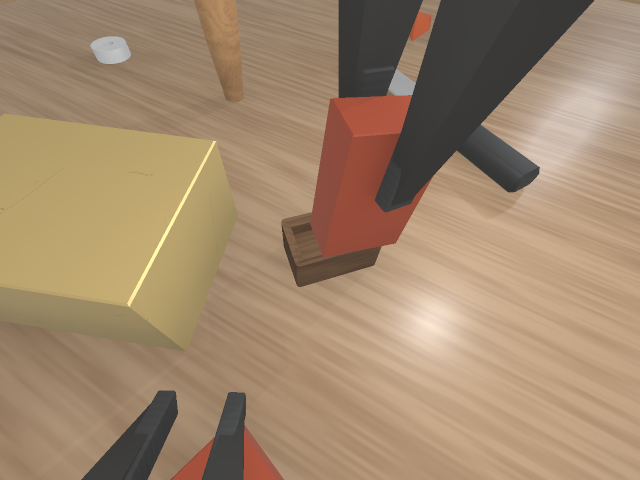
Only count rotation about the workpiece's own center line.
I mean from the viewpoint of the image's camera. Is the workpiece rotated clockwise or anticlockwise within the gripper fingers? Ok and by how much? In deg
Clockwise, 11°
